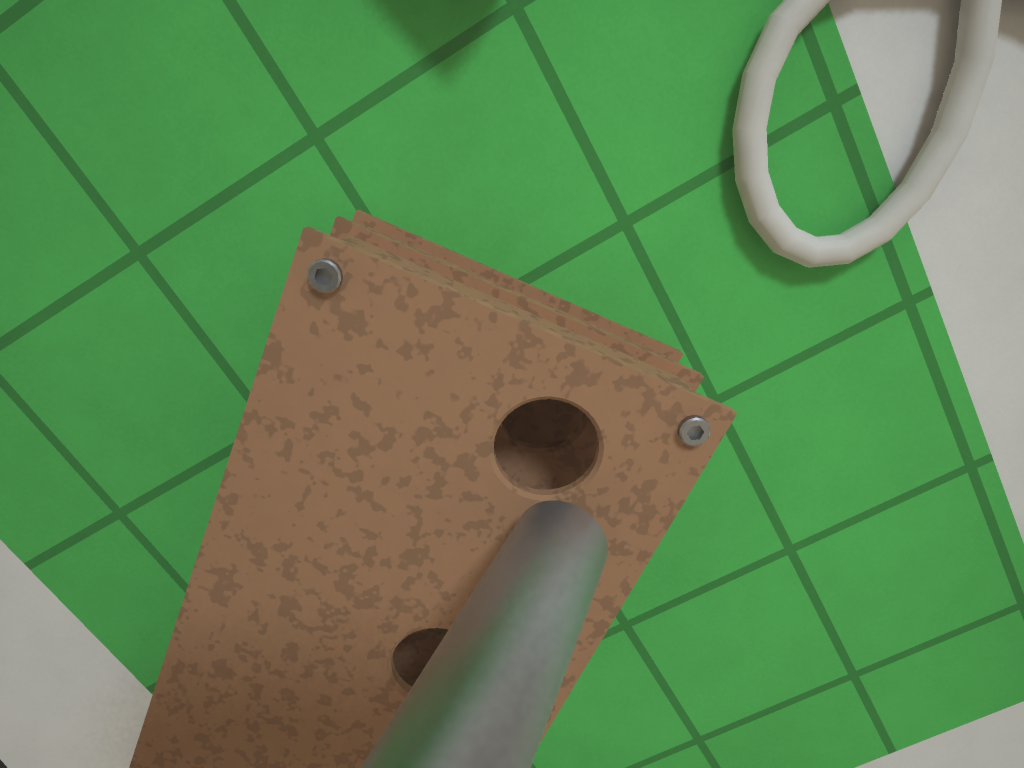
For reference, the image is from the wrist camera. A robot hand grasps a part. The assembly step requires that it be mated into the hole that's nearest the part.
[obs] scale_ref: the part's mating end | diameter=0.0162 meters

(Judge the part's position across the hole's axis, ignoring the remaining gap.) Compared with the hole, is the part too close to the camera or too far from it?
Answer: Too far
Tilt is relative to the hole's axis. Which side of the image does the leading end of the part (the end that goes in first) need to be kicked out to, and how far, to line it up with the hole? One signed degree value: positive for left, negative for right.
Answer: 20°
